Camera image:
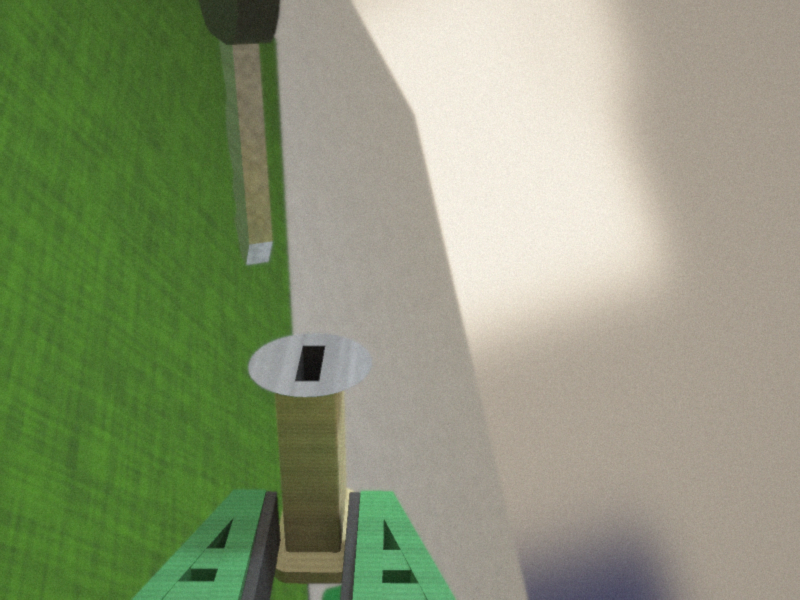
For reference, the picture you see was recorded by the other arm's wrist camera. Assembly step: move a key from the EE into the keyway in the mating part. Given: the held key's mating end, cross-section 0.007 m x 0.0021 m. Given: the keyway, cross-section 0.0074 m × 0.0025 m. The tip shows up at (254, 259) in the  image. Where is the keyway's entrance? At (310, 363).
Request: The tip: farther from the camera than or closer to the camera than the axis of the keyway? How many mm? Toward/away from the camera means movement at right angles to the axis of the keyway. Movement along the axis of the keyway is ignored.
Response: Closer, 0.8 mm

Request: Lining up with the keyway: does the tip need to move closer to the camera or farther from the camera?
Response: Farther

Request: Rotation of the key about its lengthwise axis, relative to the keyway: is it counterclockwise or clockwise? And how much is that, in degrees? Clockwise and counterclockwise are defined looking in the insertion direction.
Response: Counterclockwise, 22.1°

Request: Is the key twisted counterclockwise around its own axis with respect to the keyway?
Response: Yes
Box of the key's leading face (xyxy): [241, 253, 268, 264]
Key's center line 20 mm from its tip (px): (237, 42)
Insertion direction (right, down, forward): [-0.02, 0.89, 0.45]
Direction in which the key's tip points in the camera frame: [-0.01, 0.89, 0.45]
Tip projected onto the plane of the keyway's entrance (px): (263, 370)
